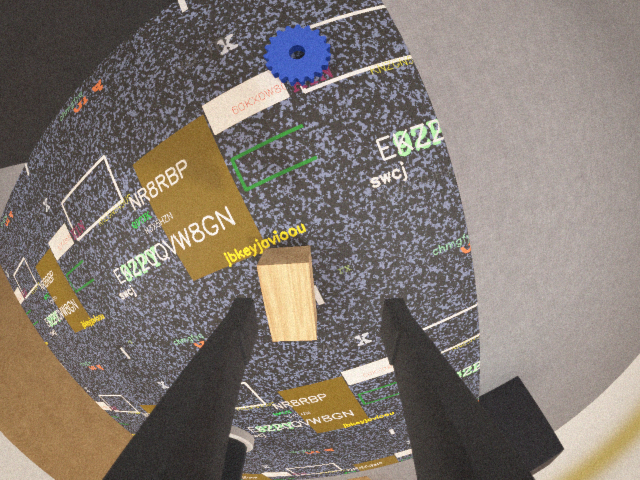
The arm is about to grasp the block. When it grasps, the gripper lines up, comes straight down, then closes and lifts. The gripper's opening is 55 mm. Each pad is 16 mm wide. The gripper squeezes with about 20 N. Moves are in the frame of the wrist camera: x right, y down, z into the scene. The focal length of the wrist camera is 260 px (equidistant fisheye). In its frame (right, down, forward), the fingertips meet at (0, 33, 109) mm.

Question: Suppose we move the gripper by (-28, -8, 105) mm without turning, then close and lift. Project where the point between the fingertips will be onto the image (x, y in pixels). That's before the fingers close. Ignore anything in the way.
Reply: (285, 270)

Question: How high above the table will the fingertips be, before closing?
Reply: 29 mm

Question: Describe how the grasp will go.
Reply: It's held firmly, and lifts cleanly.
